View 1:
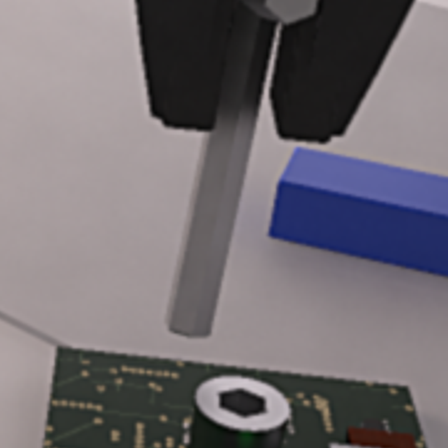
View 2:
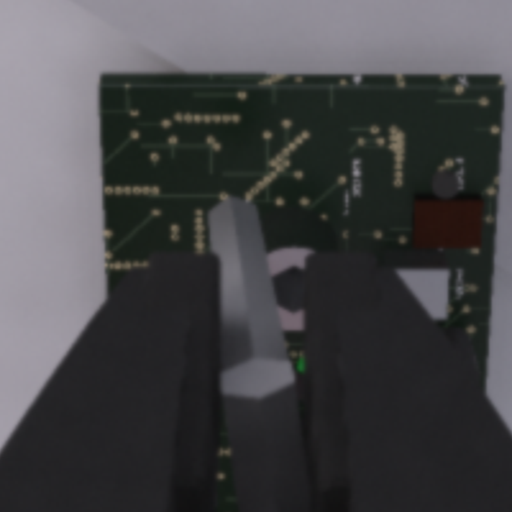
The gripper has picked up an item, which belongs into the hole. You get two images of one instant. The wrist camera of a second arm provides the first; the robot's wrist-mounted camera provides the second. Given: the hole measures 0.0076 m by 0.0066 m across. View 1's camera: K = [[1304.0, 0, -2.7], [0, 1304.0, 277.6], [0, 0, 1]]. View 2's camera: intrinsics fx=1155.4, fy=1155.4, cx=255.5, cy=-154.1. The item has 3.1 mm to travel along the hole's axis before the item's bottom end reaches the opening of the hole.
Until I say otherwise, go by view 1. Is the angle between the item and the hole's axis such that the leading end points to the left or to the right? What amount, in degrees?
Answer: 3 deg left

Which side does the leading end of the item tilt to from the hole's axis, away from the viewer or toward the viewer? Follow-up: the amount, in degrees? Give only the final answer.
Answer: 15 deg toward

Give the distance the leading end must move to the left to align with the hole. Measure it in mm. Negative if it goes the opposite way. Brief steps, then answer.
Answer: Leading end at (186, 331), hole at (242, 402)
Gap along the axis ≈ 3.1 mm
Pushed straight in, it lands at (183, 349)
Its miss has a component of 66.8 px to the left
Scale that way ≈ 7.12 px/mm
Offset = 66.8 / 7.12 = 9.4 mm
So: -9.4

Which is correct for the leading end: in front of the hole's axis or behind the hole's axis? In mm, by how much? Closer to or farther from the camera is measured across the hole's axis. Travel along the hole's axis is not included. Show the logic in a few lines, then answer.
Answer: View 1: leading end at (186, 331), hole at (242, 402)
View 2: leading end at (233, 221), hole at (294, 289)
Let g be the gap along the axis, d the offset away from view 1's camera, and s the offset to the right in view 1
s ≈ -9.4 mm
In view 1 it looks 8.6 mm out along the axis: 0.84 g + 0.54 d + 0.02 s = 8.6
In view 2 it looks -8.4 mm out along the axis: 0.59 g - 0.79 d + 0.13 s = -8.4
Solving: g = 3.1 mm, d = 11.4 mm
So: 11.4 mm behind
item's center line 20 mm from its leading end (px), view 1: (215, 198)
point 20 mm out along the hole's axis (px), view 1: (266, 276)
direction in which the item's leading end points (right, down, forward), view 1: [-0.16, 0.95, 0.25]
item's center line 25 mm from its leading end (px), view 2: (245, 300)
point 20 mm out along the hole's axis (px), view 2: (298, 397)
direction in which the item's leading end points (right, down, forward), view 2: [-0.07, -0.02, 1.00]
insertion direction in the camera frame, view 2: [0.01, -0.27, 0.96]
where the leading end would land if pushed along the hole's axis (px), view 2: (234, 207)
